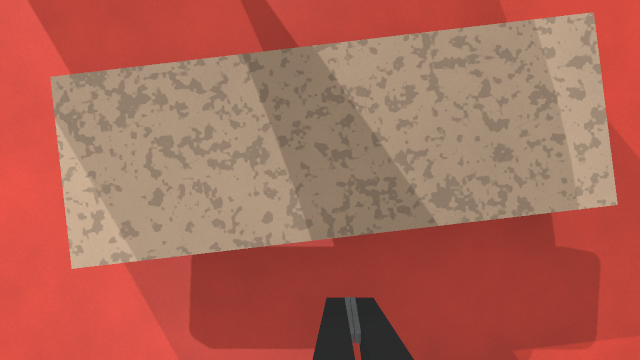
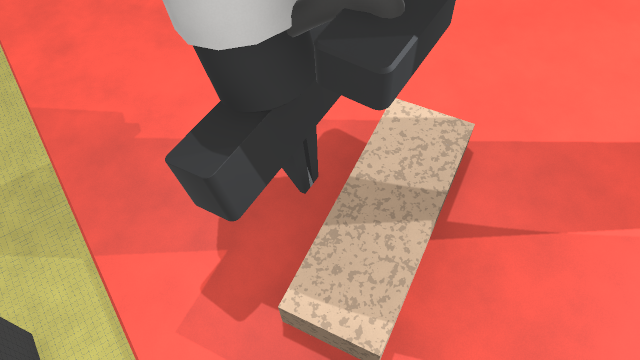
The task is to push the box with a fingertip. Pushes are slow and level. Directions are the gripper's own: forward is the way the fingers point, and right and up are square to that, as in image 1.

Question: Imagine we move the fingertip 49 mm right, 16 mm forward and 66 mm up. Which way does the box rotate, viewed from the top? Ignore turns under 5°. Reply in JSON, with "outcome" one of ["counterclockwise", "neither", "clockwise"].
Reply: {"outcome": "counterclockwise"}

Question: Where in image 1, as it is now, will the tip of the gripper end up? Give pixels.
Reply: (487, 110)
